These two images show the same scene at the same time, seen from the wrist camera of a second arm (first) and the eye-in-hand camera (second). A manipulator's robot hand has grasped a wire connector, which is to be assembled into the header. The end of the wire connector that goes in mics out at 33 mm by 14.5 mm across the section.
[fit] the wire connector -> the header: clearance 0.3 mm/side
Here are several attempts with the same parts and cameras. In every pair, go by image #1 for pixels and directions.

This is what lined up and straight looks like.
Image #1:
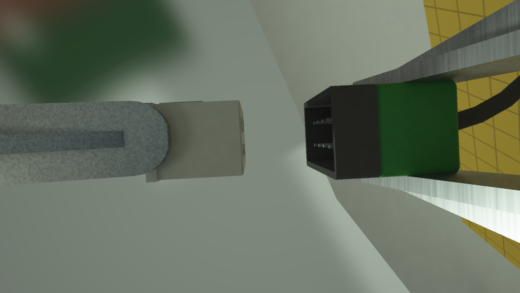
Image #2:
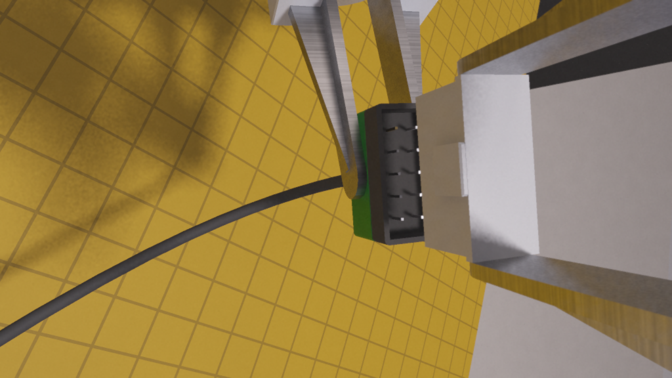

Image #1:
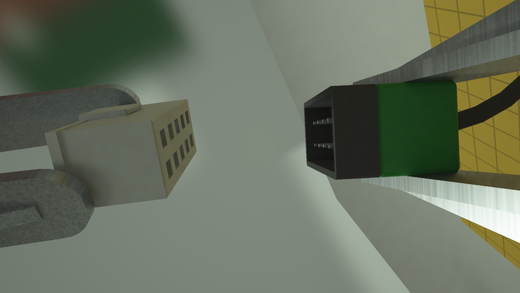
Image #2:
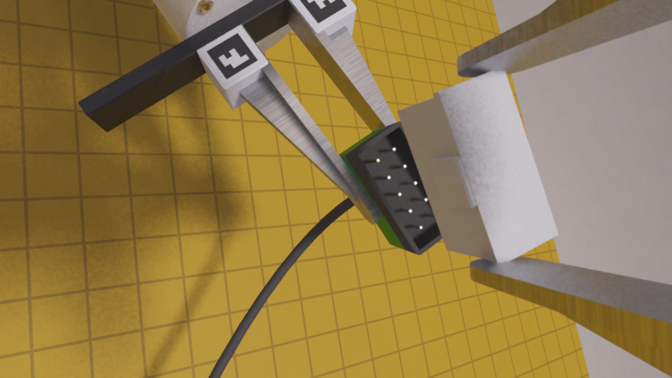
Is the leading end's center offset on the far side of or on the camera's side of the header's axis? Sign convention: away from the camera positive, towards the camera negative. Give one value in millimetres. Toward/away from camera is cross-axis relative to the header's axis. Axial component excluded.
-5.6

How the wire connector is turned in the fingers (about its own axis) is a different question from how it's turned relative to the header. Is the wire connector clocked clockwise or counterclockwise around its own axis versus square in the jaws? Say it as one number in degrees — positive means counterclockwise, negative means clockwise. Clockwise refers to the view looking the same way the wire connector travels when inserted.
18

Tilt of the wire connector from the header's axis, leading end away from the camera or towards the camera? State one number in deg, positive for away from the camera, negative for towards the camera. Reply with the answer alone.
-2

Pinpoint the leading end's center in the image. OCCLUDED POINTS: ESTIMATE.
(179, 139)

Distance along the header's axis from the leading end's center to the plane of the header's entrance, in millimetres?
31.6 mm

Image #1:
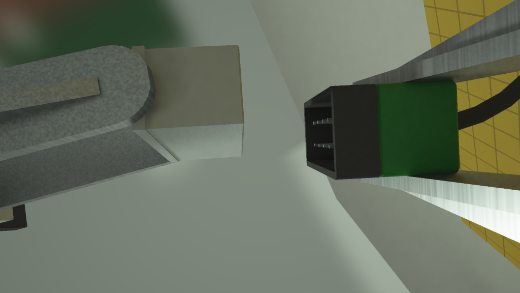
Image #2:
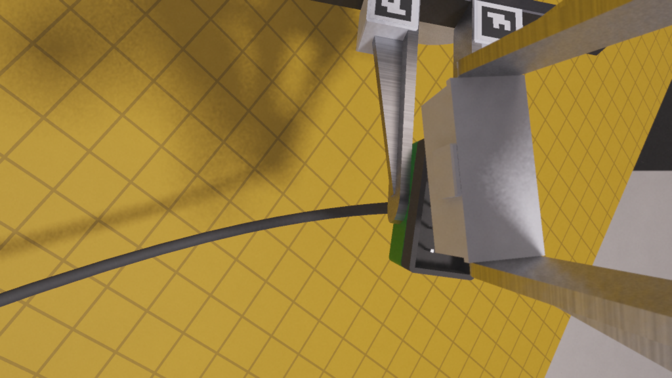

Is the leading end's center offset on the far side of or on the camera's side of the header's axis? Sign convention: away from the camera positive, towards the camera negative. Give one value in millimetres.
-6.4

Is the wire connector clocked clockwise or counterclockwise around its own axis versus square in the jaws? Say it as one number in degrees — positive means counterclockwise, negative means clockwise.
0

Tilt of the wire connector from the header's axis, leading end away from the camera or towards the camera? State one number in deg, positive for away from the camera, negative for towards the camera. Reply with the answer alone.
3

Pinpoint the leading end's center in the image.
(241, 111)

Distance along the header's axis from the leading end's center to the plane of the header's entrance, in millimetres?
17.6 mm

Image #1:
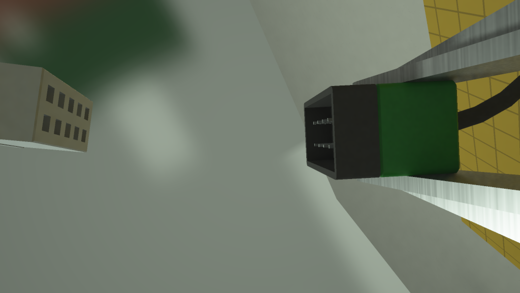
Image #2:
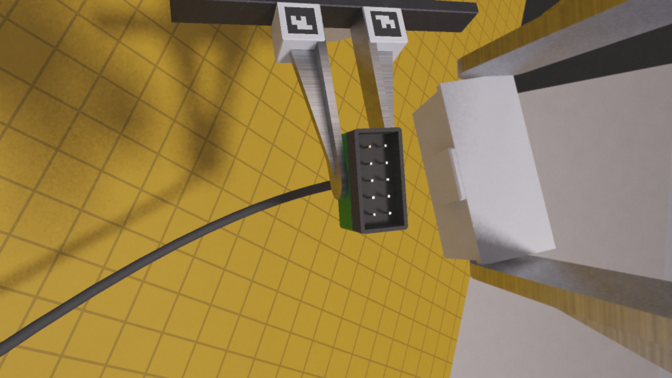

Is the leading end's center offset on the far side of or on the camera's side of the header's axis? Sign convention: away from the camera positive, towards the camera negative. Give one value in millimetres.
0.7

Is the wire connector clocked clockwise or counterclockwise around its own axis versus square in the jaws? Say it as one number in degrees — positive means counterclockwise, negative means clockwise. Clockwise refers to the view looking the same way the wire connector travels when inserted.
7

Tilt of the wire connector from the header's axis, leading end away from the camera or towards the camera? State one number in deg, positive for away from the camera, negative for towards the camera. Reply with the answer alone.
7

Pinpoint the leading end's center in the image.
(69, 117)

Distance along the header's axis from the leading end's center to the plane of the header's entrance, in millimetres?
58.3 mm

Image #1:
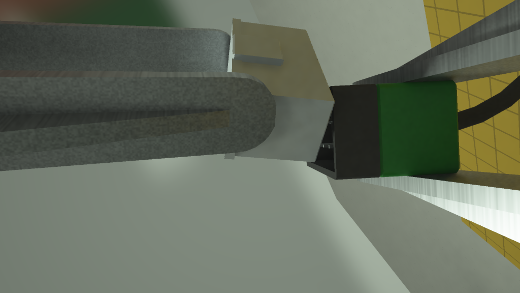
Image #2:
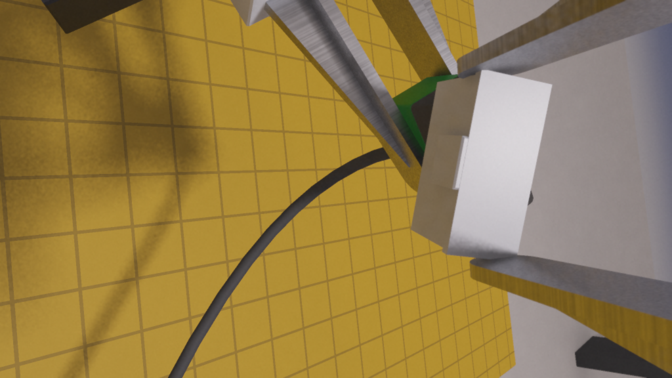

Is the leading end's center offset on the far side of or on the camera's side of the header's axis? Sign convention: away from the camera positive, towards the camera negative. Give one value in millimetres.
-4.2

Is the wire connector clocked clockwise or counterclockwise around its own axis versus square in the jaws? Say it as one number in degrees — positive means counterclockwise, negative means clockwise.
-12

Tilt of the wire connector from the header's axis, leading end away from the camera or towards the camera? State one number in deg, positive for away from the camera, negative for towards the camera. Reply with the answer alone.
6

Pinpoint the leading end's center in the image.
(310, 89)

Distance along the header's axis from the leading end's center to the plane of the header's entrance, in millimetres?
1.7 mm
